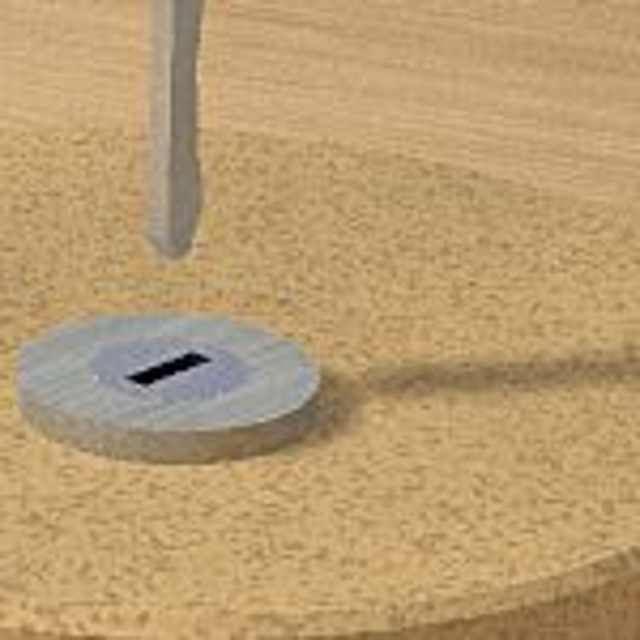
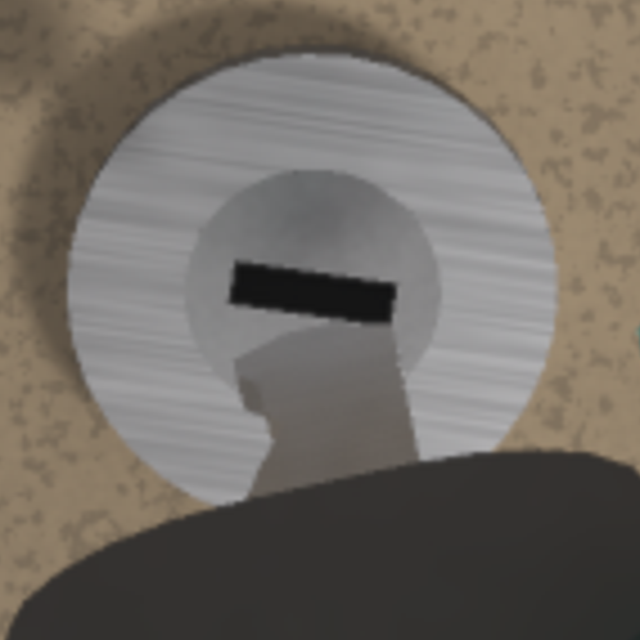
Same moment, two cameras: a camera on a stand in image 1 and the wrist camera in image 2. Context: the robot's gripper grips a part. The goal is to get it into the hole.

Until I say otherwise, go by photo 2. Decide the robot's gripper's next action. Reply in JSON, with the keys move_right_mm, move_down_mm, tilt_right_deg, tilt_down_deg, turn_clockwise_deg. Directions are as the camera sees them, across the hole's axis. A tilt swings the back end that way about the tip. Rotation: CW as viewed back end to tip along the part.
{"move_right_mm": 0.0, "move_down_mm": 0.1, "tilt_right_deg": -2, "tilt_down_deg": 0, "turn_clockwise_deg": 21}
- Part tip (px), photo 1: [174, 254]
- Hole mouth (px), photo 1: [168, 369]
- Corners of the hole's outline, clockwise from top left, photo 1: [123, 378], [192, 352], [213, 360], [144, 387]
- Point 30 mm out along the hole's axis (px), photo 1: [183, 39]
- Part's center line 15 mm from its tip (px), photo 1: [178, 88]
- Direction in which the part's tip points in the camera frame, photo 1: [-0.01, 0.80, 0.60]
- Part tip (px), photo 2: [313, 344]
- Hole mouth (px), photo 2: [312, 293]
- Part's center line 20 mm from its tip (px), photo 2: [325, 462]
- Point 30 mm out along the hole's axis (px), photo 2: [312, 457]
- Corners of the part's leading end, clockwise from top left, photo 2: [285, 333], [333, 322], [340, 355], [293, 366]
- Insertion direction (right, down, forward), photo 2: [-0.03, -0.18, 0.98]
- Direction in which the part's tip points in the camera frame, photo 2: [-0.06, -0.18, 0.98]
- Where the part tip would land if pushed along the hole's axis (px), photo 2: [313, 292]
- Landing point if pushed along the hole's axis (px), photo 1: [169, 369]
